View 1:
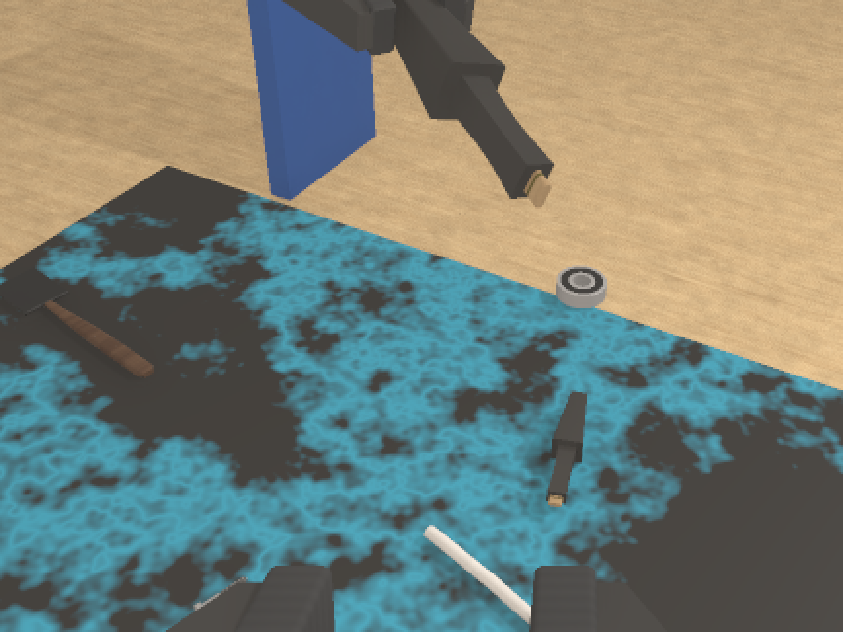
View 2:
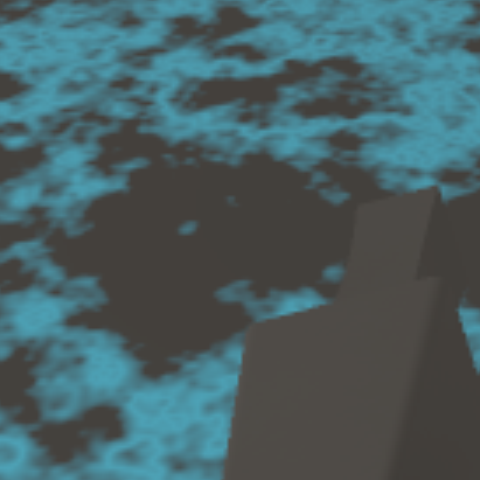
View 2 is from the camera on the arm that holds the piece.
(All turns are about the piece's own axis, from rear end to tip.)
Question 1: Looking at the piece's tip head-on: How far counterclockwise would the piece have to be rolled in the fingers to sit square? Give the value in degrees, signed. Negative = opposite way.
15.4
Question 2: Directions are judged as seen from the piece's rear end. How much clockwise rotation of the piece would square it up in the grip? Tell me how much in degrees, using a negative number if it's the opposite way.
15.4
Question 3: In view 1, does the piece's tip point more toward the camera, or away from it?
Toward
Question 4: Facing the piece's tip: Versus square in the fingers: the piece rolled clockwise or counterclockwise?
Clockwise
